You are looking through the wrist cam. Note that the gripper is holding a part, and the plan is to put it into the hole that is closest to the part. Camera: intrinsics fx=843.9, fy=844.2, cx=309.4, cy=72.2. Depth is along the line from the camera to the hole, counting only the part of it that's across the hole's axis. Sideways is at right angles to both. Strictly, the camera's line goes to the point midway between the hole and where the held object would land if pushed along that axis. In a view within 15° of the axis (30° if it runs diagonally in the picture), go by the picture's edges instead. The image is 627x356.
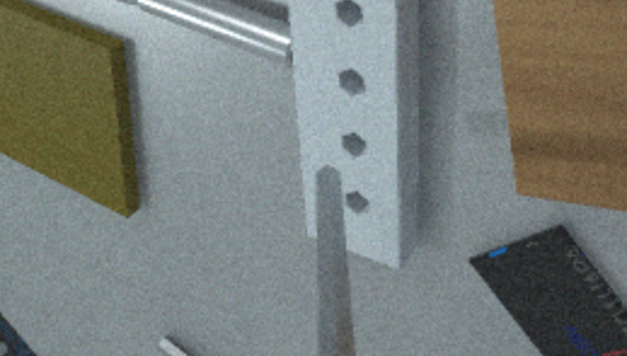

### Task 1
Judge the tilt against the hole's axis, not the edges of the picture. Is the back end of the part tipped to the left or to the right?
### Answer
right
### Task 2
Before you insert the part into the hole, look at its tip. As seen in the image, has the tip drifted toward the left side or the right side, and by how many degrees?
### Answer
The left side, 17 degrees
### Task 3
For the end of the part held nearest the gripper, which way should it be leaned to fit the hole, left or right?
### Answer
left
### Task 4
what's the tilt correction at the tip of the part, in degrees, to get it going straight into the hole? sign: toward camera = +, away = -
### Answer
+30°
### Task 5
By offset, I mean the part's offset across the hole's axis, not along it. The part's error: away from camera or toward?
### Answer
Toward the camera.
